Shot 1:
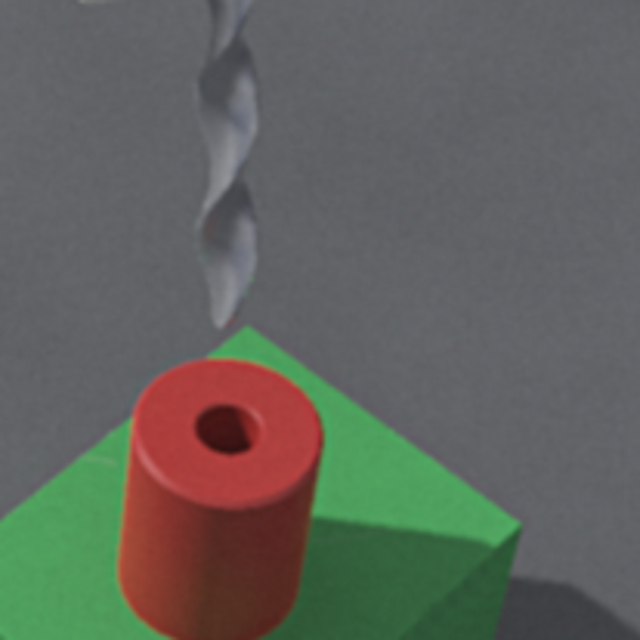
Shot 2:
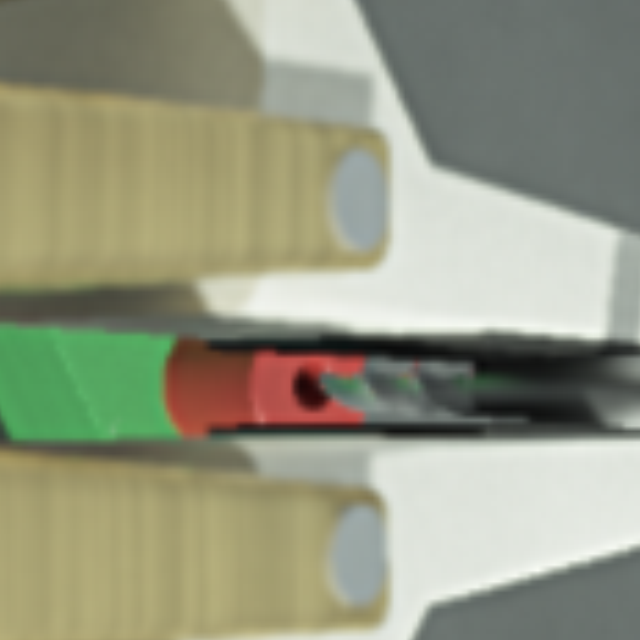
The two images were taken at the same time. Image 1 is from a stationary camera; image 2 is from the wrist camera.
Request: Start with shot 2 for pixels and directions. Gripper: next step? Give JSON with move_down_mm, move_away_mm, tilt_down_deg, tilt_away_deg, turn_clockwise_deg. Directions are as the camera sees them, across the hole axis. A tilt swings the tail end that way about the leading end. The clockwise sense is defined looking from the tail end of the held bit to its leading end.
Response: {"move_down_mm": 0.1, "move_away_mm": 3.4, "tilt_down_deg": 0, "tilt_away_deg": 15, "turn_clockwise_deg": 0}
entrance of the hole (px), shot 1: (228, 428)
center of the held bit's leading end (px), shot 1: (225, 309)
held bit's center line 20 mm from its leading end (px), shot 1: (226, 60)
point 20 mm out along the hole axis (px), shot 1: (255, 238)
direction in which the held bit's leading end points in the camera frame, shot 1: [0.03, 0.83, 0.56]
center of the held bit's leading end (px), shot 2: (339, 385)
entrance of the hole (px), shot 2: (314, 386)
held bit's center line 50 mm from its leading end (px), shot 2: (620, 391)
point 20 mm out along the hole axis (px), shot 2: (446, 388)
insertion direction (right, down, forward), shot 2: [-0.69, -0.03, 0.72]
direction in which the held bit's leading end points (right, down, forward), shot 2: [-0.48, -0.02, 0.88]
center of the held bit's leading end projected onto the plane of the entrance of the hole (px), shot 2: (284, 384)
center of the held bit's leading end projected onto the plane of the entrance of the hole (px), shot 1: (214, 392)

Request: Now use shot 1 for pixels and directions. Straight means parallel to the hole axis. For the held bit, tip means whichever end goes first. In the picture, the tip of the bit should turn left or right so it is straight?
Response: left

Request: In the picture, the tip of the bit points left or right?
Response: right
